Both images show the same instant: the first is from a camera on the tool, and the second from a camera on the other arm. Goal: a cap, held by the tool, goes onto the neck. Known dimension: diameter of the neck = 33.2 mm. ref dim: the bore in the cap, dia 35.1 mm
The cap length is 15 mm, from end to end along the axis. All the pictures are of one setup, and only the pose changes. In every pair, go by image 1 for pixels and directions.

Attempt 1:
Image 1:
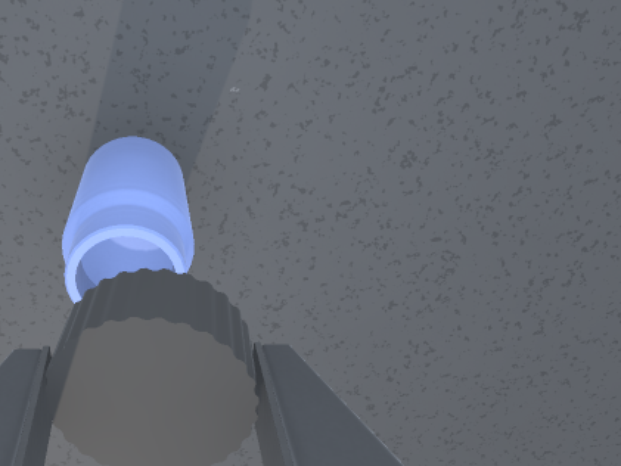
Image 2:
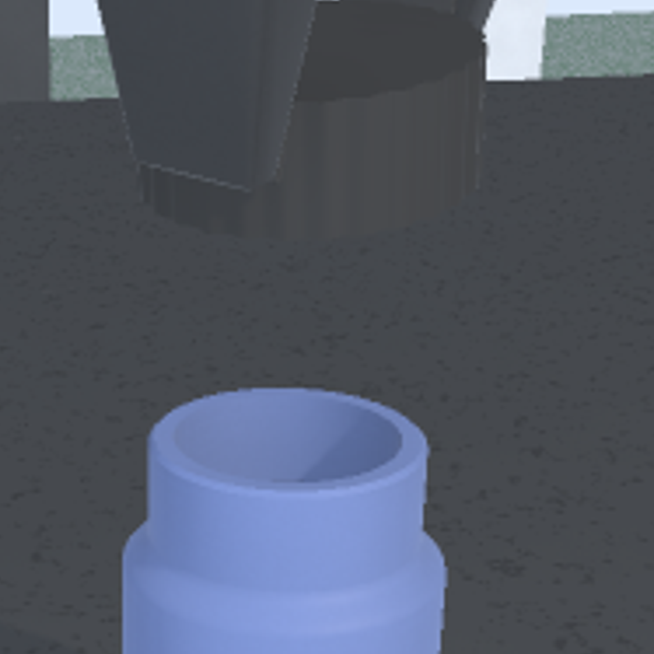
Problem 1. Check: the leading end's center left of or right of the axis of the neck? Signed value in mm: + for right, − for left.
+7.7
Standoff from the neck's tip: 29.4 mm

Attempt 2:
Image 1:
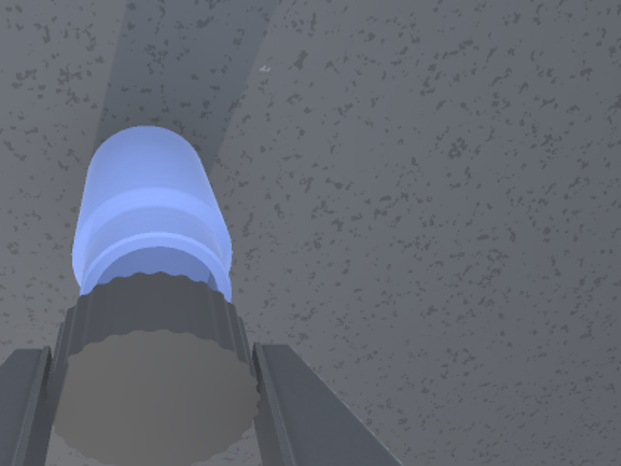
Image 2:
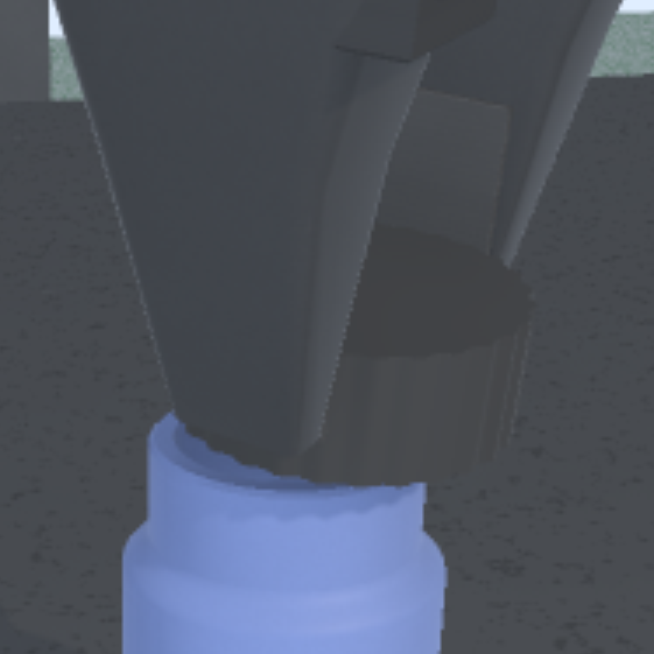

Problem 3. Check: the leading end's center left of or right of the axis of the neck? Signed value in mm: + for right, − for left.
-1.6
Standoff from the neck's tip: 5.9 mm
